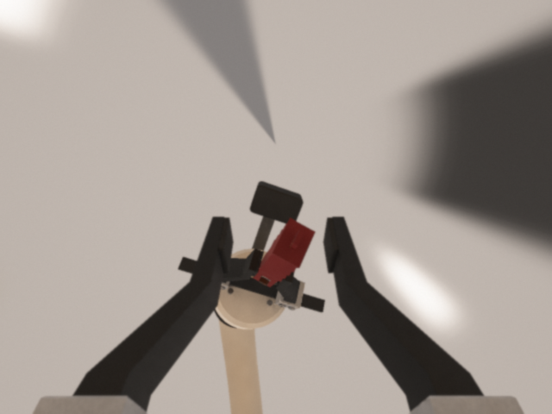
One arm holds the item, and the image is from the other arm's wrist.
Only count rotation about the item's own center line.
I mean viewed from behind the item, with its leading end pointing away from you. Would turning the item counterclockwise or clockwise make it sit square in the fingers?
Clockwise
